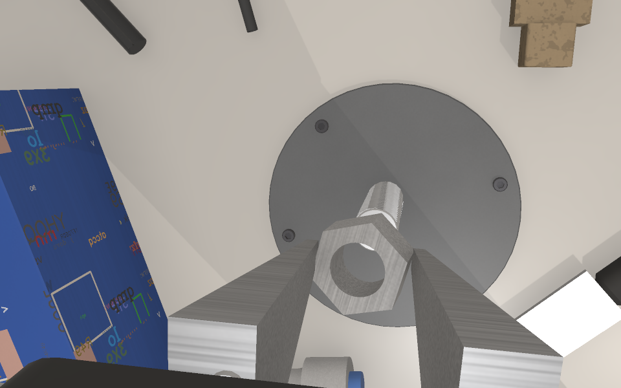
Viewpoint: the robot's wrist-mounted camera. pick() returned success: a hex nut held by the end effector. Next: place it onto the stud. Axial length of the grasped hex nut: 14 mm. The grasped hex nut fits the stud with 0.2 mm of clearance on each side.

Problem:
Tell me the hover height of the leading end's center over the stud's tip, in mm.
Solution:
22 mm
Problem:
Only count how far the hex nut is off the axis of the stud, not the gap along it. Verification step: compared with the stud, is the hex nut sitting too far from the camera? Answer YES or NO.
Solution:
YES
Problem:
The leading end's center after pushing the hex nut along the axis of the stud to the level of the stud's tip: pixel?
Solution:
[374, 236]
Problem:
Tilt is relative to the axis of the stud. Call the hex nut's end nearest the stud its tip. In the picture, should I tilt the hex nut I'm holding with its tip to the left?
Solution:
Yes
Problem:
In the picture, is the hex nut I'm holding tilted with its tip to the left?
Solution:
No
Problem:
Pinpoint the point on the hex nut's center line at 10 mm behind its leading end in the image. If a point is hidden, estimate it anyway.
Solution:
[360, 266]
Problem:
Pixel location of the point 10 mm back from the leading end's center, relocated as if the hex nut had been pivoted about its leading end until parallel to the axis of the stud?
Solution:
[365, 267]
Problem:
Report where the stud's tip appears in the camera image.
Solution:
[375, 230]
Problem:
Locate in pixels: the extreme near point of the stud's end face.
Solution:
[381, 211]
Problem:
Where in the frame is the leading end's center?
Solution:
[368, 256]
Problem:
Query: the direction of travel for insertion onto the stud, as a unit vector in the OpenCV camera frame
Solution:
[0.19, -0.20, 0.96]
